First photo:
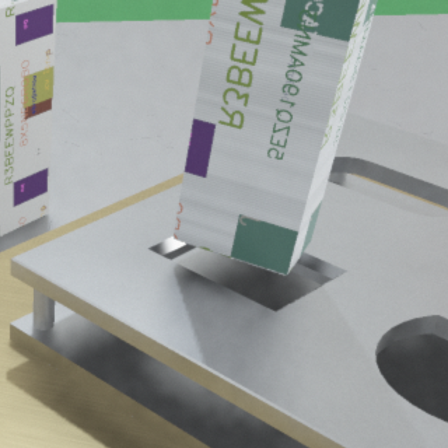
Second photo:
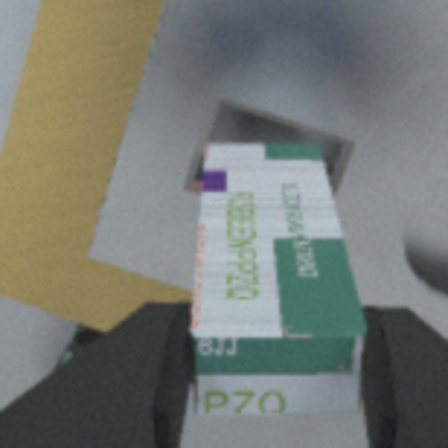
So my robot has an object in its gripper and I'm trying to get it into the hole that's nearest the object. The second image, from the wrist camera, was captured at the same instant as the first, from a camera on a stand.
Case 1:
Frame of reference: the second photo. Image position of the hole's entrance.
(268, 166)
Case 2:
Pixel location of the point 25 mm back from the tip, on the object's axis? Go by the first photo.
(264, 136)
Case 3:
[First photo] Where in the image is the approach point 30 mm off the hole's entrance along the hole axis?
(268, 128)
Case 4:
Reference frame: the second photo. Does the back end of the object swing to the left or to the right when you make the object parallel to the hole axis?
Left
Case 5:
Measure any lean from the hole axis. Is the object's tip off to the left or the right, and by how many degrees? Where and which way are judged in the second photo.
The left, 3°
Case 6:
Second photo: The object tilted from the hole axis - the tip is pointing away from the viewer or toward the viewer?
Toward
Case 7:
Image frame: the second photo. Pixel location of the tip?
(261, 174)
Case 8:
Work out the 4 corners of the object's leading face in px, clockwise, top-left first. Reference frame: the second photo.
(209, 145), (314, 146), (312, 201), (209, 201)
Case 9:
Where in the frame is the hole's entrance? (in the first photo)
(245, 259)
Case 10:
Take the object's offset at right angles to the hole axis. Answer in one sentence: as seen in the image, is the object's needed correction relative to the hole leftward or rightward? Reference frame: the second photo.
Its needed correction is rightward.
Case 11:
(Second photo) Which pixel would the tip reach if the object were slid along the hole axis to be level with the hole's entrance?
(262, 168)
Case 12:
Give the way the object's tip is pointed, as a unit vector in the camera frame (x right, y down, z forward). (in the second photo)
[-0.07, -0.33, 0.94]
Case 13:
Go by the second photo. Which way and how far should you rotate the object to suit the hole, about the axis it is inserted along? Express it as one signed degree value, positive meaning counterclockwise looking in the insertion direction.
-18°
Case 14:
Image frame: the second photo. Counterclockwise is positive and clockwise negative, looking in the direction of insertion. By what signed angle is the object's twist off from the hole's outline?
+18°
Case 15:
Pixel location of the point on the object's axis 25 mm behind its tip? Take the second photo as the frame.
(265, 219)
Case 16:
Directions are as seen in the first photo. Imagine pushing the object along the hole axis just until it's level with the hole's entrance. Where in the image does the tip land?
(238, 259)
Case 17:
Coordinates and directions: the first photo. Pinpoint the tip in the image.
(241, 242)
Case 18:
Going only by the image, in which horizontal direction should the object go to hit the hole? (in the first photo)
Rightward
